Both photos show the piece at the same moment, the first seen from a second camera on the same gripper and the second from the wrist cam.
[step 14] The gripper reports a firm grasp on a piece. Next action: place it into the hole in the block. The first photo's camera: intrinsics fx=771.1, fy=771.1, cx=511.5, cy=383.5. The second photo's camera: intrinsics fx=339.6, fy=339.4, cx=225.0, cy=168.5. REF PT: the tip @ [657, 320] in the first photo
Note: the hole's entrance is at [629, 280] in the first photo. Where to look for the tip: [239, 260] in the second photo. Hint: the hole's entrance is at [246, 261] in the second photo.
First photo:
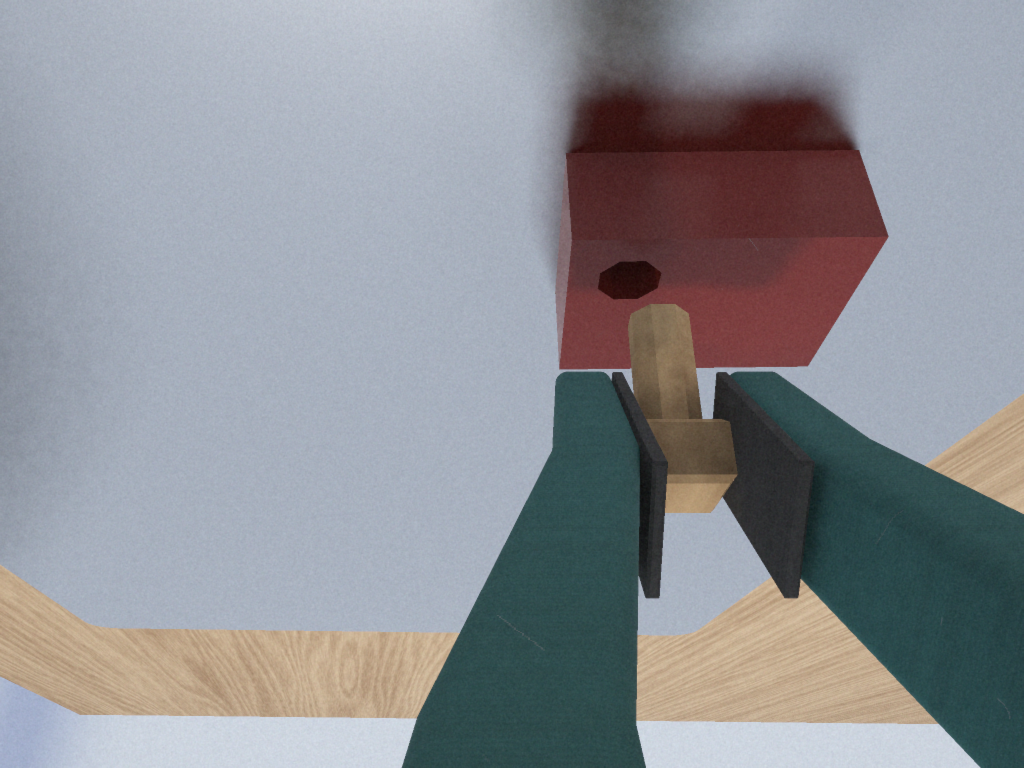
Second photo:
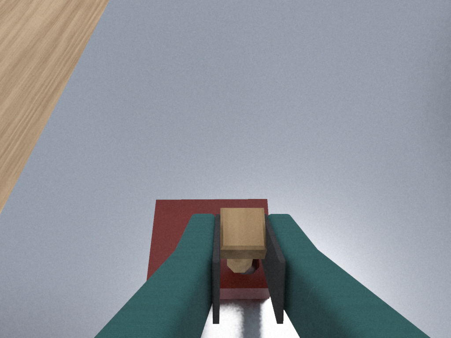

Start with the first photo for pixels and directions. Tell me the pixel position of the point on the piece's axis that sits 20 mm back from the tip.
[669, 425]
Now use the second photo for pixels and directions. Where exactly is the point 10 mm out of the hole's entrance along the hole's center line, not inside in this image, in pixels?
[247, 254]
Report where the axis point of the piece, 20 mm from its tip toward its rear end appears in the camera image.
[241, 241]
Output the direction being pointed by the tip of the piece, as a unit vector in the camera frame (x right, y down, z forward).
[-0.01, 0.56, 0.83]
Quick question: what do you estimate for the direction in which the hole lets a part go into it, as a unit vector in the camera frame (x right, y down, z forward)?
[0.01, 0.54, 0.84]
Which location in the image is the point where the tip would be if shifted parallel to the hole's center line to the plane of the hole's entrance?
[238, 268]
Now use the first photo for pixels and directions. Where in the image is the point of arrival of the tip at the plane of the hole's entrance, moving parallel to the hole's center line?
[651, 270]
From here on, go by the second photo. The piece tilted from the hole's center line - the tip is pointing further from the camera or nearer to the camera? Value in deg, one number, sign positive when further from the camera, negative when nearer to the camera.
-2
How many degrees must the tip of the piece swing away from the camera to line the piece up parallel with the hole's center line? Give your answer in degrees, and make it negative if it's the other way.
2
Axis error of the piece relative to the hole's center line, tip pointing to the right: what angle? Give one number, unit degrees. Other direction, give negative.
0
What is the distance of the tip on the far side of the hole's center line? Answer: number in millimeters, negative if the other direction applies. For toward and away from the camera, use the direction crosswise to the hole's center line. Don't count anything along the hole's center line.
-3.4
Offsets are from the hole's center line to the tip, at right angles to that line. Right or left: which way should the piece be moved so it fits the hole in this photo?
right
